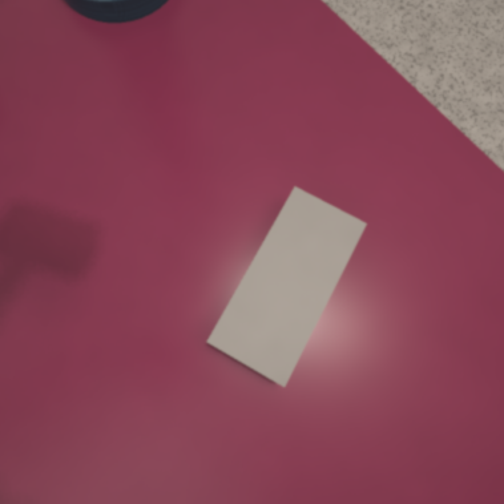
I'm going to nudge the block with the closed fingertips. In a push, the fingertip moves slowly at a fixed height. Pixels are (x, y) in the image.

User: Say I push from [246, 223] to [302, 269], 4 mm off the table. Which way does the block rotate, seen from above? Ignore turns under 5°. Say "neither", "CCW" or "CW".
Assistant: CW
